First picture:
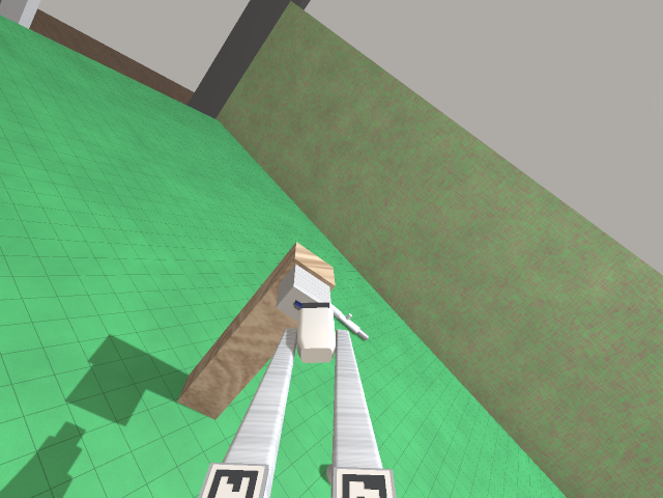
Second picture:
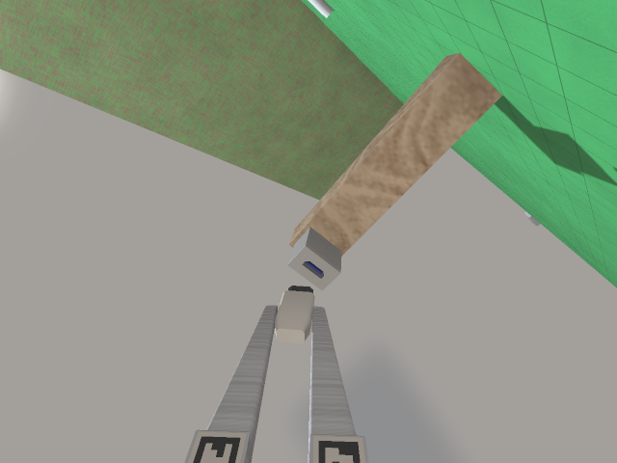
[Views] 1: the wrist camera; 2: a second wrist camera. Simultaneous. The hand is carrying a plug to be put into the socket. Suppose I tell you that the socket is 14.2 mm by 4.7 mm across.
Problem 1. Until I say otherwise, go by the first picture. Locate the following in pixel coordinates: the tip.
(315, 306)
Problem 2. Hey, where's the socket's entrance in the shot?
(303, 309)
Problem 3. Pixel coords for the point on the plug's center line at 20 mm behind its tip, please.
(316, 329)
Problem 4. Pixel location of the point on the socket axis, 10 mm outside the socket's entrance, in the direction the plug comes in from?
(303, 320)
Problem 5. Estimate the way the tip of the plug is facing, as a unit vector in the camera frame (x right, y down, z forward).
[-0.05, -0.41, 0.91]
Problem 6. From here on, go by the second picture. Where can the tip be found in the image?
(301, 289)
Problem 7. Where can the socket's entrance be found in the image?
(314, 269)
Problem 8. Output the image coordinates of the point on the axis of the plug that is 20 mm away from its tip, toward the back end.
(296, 311)
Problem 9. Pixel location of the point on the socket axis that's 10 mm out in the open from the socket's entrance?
(312, 278)
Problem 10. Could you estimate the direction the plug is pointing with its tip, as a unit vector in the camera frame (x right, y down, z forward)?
[0.11, -0.41, 0.91]
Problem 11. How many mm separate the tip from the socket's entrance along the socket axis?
9.2 mm
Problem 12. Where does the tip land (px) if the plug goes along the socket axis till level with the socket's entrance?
(303, 280)
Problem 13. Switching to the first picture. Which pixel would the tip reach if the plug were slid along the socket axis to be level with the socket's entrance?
(315, 296)
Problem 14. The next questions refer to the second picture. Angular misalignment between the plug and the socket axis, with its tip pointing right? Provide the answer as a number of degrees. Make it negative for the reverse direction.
0
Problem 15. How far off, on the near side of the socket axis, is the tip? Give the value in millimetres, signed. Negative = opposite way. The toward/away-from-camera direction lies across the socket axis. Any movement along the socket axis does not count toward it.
-9.0
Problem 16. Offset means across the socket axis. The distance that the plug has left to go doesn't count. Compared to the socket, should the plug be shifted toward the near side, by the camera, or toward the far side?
Toward the near side, 9.0 mm.
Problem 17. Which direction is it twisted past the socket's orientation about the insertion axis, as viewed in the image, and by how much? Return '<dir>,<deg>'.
counterclockwise,38
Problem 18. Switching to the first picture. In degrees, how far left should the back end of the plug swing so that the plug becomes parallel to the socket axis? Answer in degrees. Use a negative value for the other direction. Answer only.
0
